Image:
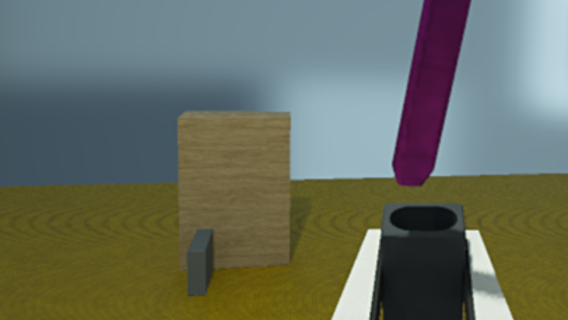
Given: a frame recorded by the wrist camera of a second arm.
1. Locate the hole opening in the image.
(423, 218)

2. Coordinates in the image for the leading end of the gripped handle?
(409, 183)

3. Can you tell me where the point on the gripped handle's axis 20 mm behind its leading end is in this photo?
(427, 96)

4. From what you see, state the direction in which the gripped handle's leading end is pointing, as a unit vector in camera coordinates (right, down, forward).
[-0.20, 0.94, 0.29]

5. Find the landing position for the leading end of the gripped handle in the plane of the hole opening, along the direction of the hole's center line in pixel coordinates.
(409, 225)

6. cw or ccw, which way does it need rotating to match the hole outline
cw

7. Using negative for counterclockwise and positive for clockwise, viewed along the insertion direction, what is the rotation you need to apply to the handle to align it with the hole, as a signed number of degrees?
+14.7°

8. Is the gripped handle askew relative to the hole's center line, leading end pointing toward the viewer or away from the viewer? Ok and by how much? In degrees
4.2° toward

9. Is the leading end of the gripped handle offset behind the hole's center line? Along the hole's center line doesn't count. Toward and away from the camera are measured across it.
no

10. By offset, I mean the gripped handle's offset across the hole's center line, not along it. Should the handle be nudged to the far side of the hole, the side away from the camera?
Yes

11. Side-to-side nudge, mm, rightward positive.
3.1 mm

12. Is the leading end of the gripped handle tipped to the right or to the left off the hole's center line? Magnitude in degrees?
10.8° left
